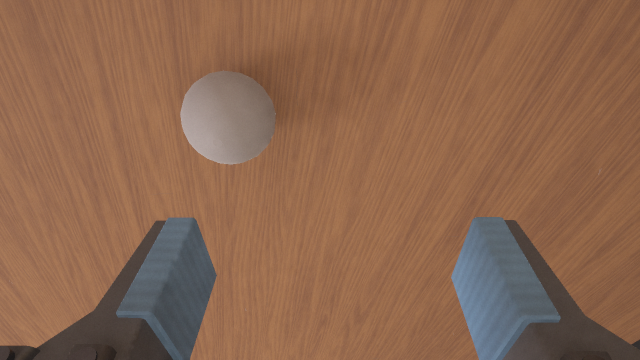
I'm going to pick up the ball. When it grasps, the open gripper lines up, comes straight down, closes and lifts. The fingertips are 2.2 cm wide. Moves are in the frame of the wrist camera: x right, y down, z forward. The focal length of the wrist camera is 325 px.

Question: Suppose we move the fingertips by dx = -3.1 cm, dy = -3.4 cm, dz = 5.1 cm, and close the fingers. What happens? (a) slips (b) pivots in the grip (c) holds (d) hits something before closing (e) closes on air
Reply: c
